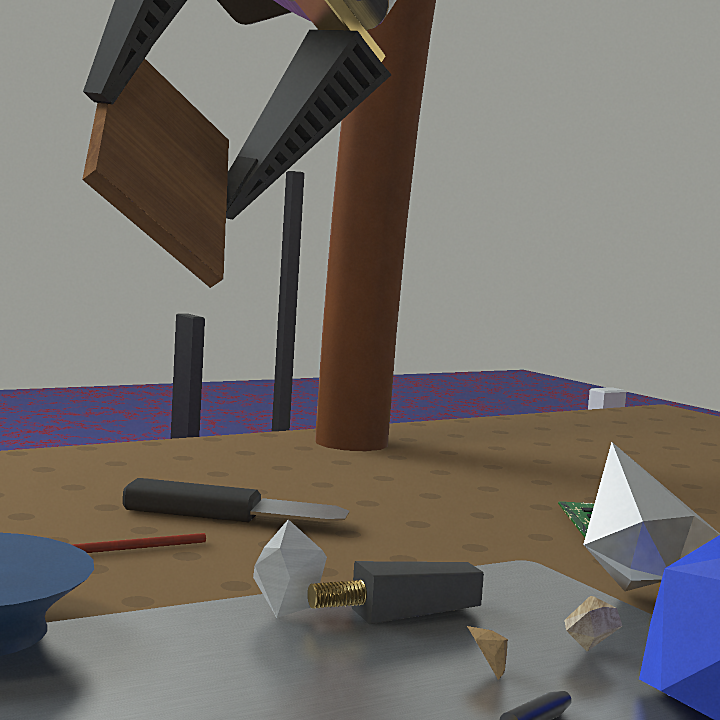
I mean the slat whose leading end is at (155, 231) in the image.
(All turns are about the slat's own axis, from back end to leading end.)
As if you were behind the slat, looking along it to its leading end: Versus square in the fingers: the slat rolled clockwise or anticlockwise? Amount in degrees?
Clockwise, 5 deg
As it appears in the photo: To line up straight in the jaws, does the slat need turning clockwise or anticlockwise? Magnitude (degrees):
Clockwise, 5 deg
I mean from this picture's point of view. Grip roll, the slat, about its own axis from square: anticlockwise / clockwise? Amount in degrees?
Anticlockwise, 5 deg
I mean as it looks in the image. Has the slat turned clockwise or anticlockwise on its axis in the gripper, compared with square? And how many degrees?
Anticlockwise, 5 deg
